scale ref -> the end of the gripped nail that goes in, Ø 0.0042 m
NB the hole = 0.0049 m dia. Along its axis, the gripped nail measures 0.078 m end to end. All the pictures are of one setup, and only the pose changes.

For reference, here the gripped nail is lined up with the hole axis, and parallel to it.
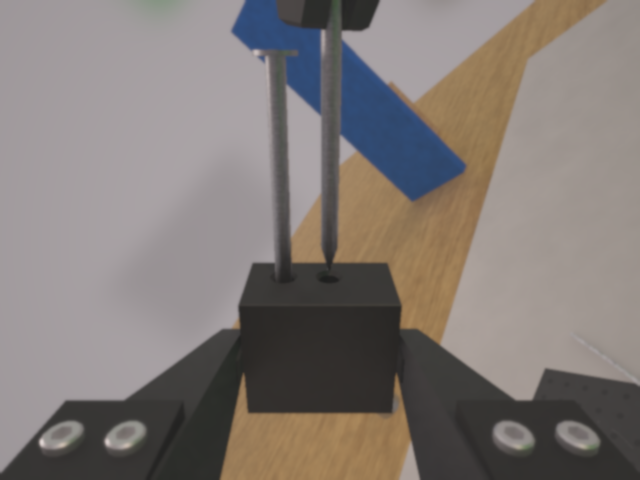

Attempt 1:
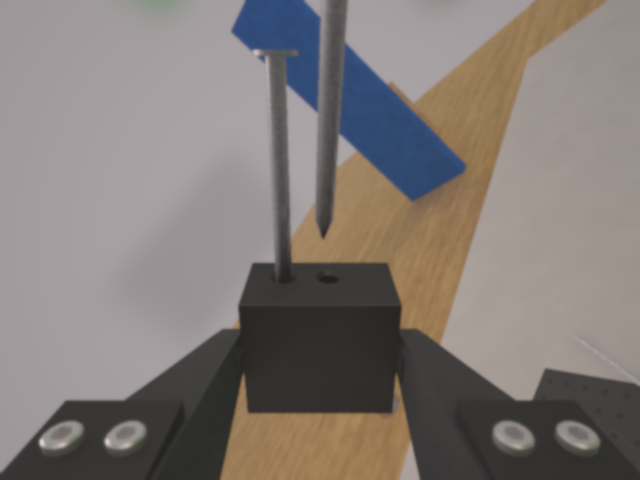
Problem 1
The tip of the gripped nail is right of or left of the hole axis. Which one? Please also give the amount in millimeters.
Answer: left, 1.5 mm
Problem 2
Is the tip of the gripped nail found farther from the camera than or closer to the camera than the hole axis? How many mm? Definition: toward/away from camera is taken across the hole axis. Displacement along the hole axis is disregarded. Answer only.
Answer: closer, 1.3 mm
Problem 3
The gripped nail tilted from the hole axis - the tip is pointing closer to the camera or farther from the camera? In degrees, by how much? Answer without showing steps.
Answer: farther, 19 degrees
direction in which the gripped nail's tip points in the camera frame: [-0.03, 0.74, 0.68]

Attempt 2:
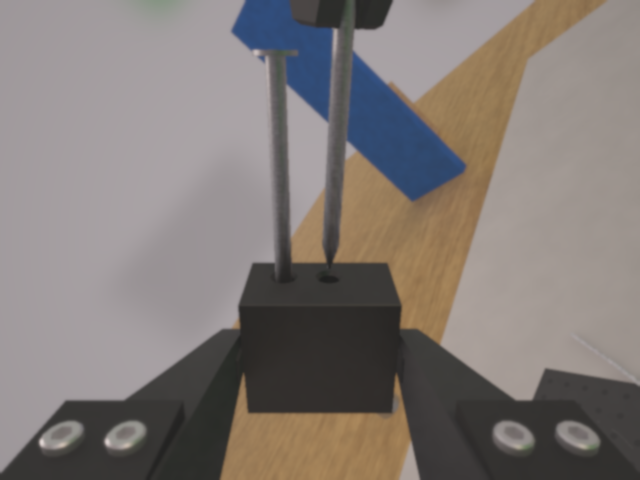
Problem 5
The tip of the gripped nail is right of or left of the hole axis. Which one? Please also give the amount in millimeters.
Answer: 0.0 mm
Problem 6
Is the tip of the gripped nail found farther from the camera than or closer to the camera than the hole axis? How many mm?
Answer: farther, 0.1 mm
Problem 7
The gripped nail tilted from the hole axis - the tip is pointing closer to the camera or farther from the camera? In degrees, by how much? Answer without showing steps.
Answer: closer, 1 degree
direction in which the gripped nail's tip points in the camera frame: [-0.05, 0.92, 0.39]

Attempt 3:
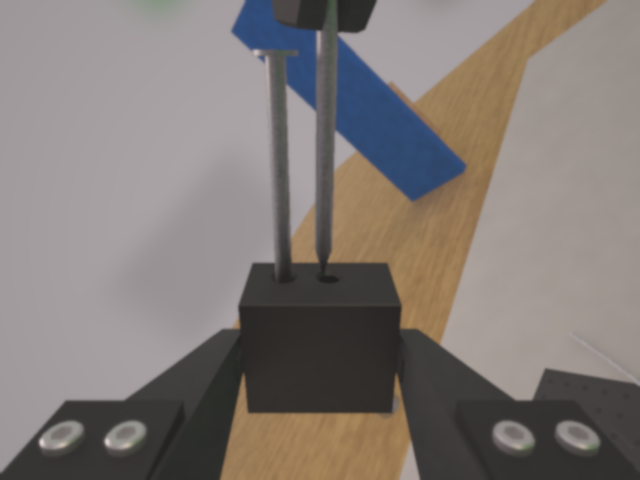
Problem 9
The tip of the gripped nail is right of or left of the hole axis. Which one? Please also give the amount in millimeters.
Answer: left, 1.5 mm
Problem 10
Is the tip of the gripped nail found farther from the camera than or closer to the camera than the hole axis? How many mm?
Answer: closer, 0.9 mm
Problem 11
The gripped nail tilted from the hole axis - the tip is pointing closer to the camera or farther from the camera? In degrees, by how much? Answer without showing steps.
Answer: closer, 1 degree
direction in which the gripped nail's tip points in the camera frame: [-0.01, 0.92, 0.39]

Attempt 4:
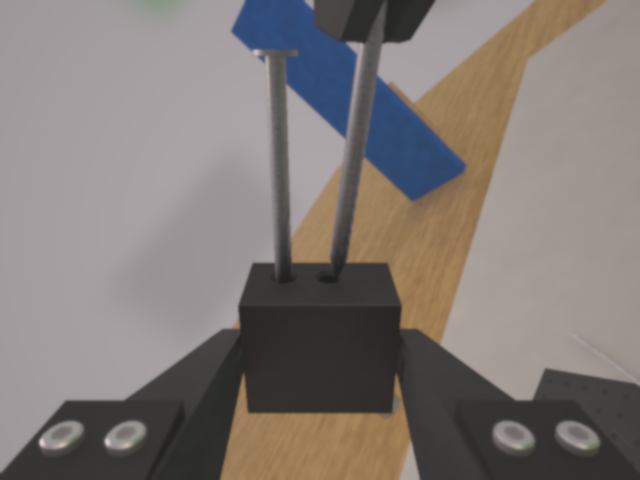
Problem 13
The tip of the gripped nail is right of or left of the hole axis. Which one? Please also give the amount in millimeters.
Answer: right, 1.6 mm
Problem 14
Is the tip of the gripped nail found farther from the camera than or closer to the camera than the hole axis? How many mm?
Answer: closer, 1.7 mm
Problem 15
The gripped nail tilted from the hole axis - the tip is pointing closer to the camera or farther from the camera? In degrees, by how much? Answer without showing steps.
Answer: farther, 8 degrees
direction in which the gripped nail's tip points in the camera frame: [-0.10, 0.85, 0.53]

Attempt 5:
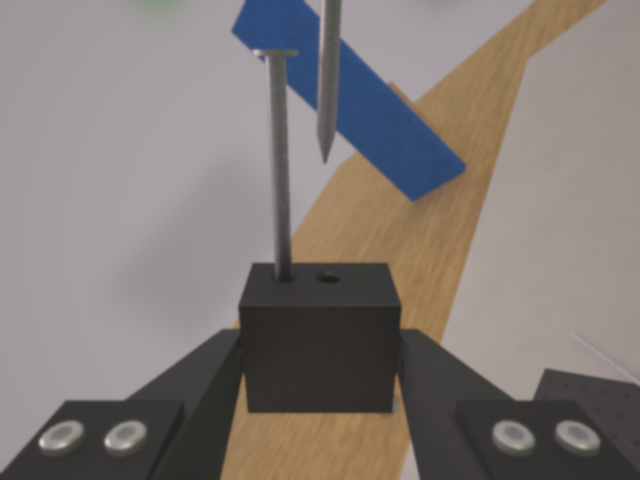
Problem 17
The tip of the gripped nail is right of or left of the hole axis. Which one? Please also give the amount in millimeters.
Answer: left, 1.2 mm
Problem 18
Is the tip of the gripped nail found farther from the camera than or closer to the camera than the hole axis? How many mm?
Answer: farther, 0.3 mm
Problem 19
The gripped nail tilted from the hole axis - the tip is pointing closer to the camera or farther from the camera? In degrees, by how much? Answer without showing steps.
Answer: closer, 5 degrees
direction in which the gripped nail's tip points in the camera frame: [-0.04, 0.95, 0.31]

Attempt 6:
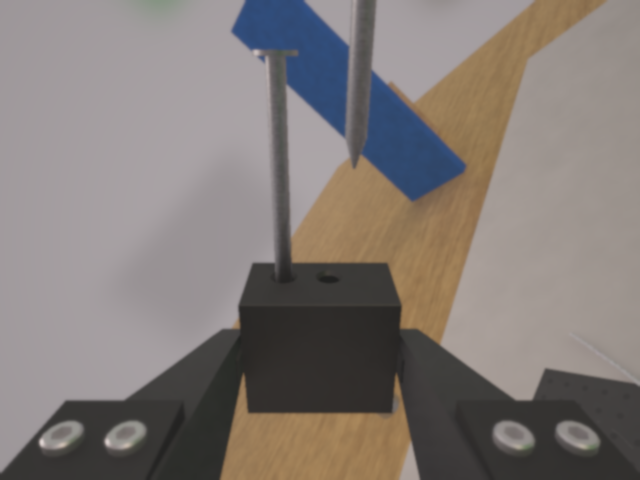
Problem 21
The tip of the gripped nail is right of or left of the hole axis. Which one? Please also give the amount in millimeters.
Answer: right, 5.1 mm
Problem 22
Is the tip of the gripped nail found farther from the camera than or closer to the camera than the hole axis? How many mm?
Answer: closer, 8.5 mm
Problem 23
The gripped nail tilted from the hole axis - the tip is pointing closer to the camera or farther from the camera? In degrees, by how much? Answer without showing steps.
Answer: farther, 7 degrees
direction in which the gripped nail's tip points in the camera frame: [-0.01, 0.86, 0.51]

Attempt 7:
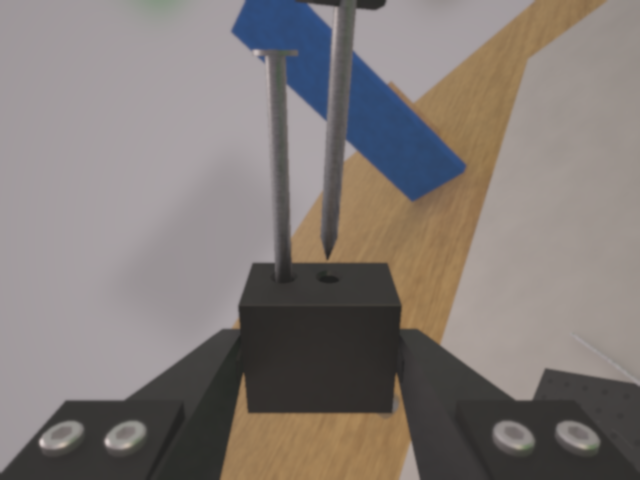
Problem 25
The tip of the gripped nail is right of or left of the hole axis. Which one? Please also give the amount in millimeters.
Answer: left, 0.4 mm
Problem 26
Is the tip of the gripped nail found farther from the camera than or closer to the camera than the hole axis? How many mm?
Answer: closer, 1.1 mm
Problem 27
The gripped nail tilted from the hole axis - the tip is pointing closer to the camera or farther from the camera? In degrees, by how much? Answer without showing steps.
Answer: farther, 4 degrees
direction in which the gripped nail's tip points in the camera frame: [-0.05, 0.89, 0.46]
